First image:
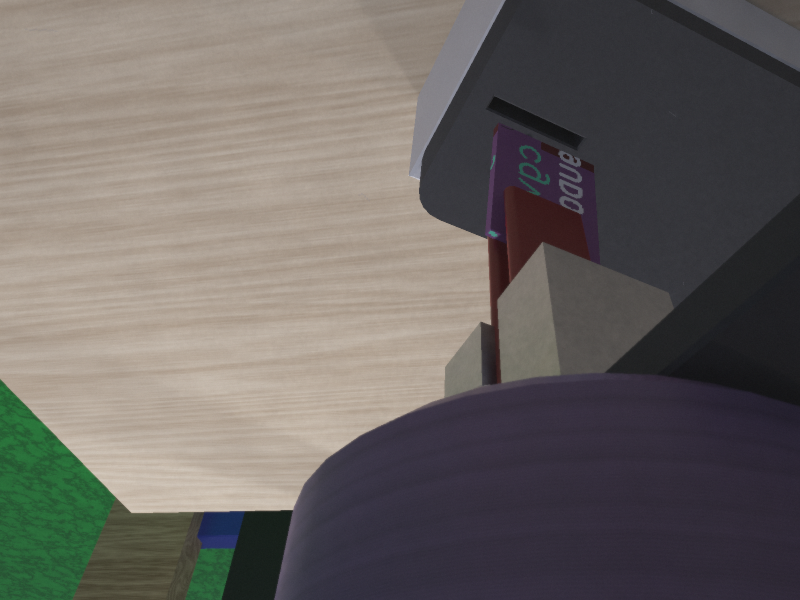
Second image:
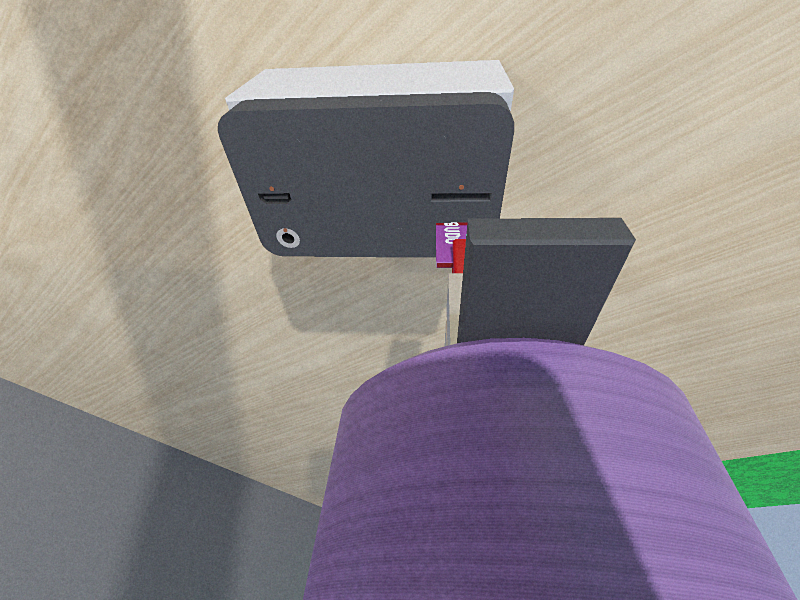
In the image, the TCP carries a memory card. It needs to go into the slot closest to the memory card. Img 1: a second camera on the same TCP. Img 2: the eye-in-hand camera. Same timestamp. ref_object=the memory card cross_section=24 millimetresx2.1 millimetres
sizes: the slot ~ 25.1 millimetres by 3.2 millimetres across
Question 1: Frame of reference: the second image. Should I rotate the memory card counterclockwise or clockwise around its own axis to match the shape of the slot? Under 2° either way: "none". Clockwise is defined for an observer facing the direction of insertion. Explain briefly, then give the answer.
Across its leading end, its midline runs from (435, 225) to (496, 224)
Matched to the slot, that would run from (435, 224) to (496, 224)
So it's rolled about 0°
Answer: none

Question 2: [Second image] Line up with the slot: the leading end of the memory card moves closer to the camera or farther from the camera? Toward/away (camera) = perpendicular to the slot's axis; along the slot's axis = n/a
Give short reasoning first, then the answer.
The second image: leading end at (465, 224), slot at (460, 197)
The first image: leading end at (544, 146), slot at (536, 123)
Let g be the gap along the axis, d the offset away from the second image's camera, and s the offset to the right in the second image
s ≈ 1.0 mm
In the second image it looks 10.9 mm out along the axis: 0.49 g + 0.87 d - 0.01 s = 10.9
In the first image it looks 5.2 mm out along the axis: 0.49 g - 0.74 d - 0.45 s = 5.2
Solving: g = 16.5 mm, d = 3.3 mm
Answer: closer

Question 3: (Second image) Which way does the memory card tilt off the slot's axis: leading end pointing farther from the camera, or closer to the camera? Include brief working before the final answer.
If it were straight, the memory card would be seen about 33° from end-on
It's seen about 25° from end-on
Its tail end leans 33 - 25 = 8° closer to the camera, so its leading end points farther from the camera
Answer: farther
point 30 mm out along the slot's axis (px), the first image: (548, 195)
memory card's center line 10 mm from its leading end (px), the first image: (544, 177)
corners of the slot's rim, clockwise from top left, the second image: (431, 194), (490, 193), (489, 200), (431, 200)
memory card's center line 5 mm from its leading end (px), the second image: (466, 230)
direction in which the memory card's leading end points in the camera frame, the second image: [0.07, -0.58, 0.81]
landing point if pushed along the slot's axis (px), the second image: (463, 203)
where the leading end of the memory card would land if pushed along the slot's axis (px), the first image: (538, 110)

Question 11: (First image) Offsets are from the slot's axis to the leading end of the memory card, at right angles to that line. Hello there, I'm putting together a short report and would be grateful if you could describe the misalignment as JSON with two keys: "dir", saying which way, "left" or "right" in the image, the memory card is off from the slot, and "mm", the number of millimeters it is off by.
{"dir": "right", "mm": 0.8}

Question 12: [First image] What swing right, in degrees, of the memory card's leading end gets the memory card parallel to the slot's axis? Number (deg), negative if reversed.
-6

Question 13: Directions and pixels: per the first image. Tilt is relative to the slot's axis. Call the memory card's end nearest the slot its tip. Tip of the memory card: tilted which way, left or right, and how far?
6° to the right
